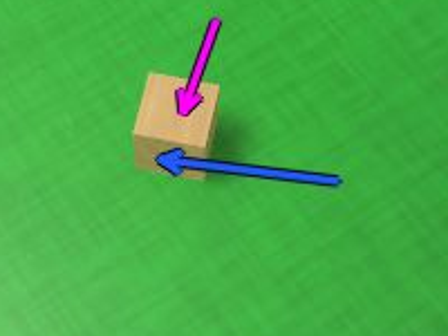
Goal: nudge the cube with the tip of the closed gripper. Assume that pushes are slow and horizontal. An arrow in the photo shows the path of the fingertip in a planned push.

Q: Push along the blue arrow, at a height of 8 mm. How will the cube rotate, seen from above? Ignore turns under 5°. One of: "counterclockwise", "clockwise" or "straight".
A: clockwise
